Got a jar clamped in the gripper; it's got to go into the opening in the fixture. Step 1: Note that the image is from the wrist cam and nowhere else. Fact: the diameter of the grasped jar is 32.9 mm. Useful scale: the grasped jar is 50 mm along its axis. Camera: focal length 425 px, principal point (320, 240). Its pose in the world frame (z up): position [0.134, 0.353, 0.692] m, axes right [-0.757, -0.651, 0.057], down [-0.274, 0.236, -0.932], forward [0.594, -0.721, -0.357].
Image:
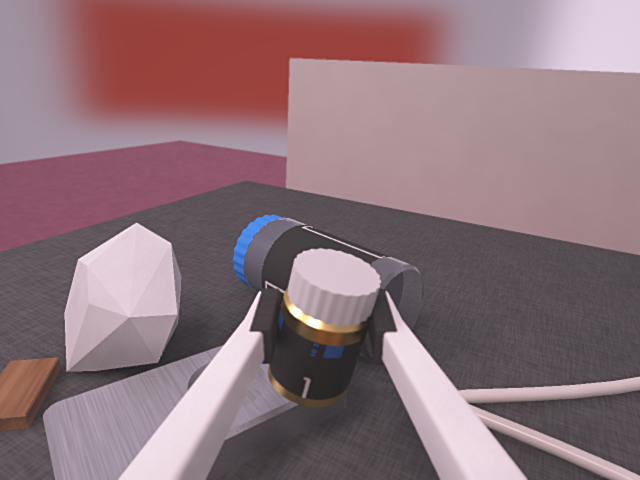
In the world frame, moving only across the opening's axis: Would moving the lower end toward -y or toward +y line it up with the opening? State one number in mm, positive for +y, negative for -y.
+12

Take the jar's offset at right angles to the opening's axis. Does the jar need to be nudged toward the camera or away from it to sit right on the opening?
Away from it

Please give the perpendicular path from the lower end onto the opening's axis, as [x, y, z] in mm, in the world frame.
[36.1, 11.5, 0.0]

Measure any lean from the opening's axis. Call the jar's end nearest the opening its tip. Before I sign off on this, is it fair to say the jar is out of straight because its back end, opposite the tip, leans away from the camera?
No

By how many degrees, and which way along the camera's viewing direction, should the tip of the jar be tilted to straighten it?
5° toward the camera

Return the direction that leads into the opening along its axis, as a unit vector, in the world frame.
[0.00, 0.00, -1.00]

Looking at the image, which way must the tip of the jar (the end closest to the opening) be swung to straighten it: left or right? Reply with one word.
right

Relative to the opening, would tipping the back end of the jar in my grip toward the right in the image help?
No

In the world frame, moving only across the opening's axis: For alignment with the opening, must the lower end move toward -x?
no

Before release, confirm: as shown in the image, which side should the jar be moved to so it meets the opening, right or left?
Left

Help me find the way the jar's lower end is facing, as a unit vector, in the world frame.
[0.17, 0.05, -0.98]

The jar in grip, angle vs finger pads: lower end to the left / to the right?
left
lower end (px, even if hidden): (307, 378)
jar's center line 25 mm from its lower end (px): (321, 328)
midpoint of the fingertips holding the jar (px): (323, 303)
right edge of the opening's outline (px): (266, 380)
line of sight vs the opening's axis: 51 degrees
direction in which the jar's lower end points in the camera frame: [-0.22, 0.88, 0.42]
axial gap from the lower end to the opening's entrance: 16 mm
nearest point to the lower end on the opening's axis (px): (227, 351)
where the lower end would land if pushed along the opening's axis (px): (305, 410)
